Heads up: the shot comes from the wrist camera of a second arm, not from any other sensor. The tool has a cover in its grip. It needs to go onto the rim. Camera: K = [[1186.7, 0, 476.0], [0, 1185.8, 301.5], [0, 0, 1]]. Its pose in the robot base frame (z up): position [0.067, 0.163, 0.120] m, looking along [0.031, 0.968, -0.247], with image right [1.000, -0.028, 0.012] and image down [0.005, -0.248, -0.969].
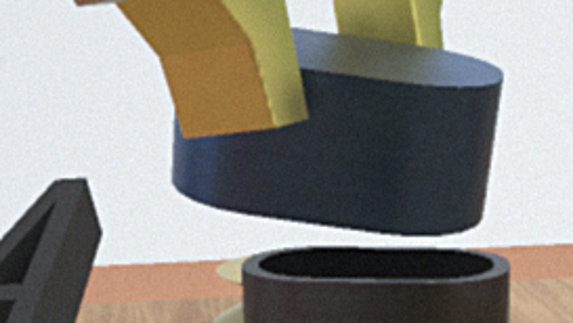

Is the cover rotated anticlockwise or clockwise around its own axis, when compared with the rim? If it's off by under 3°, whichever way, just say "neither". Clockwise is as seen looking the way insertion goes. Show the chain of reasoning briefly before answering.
Across its leading end, its midline runs from (176, 173) to (483, 216)
Matched to the rim, that would run from (175, 174) to (483, 215)
So it's rolled about 1° clockwise
So: neither

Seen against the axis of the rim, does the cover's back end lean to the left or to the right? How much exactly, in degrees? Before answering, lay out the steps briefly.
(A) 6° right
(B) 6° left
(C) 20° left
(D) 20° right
Leading end at (330, 195)
20 mm back along its center line: (341, 78)
If it were straight, that would be at (328, 75)
The difference has a component of 13.5 px to the right
At about 6.1 px/mm, that's 13.5 / 6.1 = 2.2 mm
Its back end leans asin(2.2 / 20) = 6° that way, so its leading end points to the left
So: A

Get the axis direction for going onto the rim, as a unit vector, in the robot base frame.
[0.00, 0.00, -1.00]

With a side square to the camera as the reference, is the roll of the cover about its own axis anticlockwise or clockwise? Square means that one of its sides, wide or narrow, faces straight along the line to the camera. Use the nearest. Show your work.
Across its leading end, its midline runs from (176, 173) to (483, 216)
Square to the camera, that would run from (172, 178) to (482, 211)
So it's rolled about 7° clockwise
So: clockwise

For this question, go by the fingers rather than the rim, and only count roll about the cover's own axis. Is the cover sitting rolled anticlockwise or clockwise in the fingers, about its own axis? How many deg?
21° anticlockwise

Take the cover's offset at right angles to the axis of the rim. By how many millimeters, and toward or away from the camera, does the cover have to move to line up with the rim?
3.4 mm away from the camera.

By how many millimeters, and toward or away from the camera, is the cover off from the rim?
3.4 mm toward the camera.

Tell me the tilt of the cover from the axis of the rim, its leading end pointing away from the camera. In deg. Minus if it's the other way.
8

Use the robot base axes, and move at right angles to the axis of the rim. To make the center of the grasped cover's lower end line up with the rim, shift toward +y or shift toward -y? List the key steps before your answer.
Move to the right ≈ 7.9 mm, along [1.00, 0.07, 0.00]
Move further from the camera ≈ 3.4 mm, along [-0.07, 1.00, 0.00]
y: 7.9 × 0.07 + 3.4 × 1.0 = 4.0 mm
So: +y

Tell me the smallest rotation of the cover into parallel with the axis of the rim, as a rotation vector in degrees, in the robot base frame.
[-7, -7, 0]

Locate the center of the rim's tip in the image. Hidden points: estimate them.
(377, 262)

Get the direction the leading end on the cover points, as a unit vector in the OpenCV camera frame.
[-0.14, 0.92, 0.36]

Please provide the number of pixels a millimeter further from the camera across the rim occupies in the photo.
1.2

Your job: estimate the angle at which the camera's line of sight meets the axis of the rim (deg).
78

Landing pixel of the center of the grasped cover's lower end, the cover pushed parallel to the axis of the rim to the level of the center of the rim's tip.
(331, 267)
